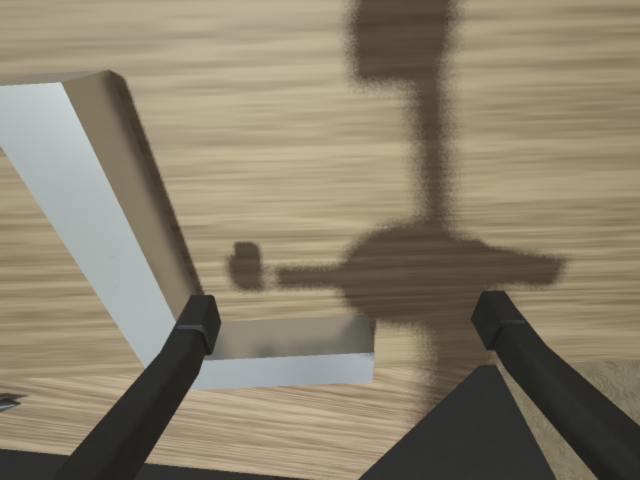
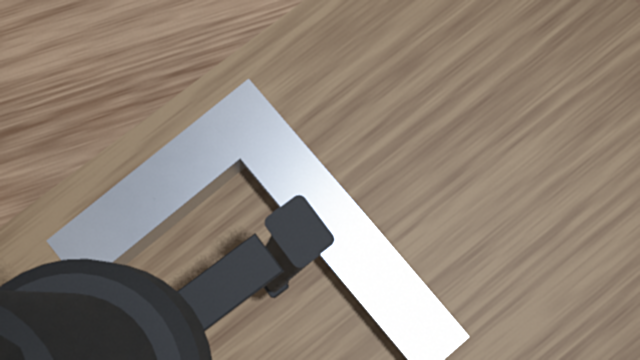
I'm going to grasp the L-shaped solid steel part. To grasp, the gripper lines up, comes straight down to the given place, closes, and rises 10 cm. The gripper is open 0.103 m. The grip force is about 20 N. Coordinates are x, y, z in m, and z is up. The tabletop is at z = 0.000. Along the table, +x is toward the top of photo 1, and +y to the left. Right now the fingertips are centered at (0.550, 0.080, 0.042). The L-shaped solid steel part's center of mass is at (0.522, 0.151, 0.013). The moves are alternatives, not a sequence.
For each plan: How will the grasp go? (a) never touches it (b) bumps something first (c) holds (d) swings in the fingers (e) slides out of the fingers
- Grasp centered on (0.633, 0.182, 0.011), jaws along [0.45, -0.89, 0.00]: e
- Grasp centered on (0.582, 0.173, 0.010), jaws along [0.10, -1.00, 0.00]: d
